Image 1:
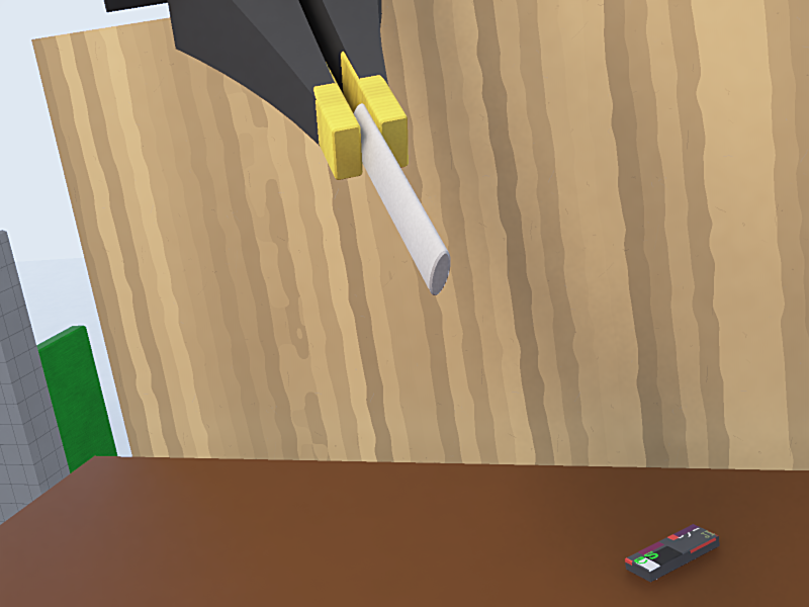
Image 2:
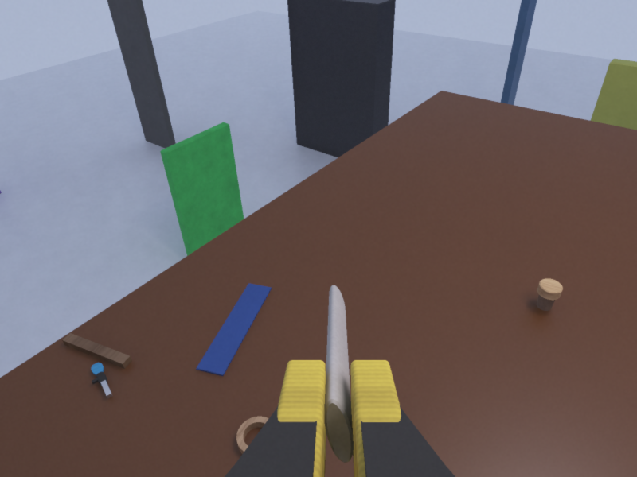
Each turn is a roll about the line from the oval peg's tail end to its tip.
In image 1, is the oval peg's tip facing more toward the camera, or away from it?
toward

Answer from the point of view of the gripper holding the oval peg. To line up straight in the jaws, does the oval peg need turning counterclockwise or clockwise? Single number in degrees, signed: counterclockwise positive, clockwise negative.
-12
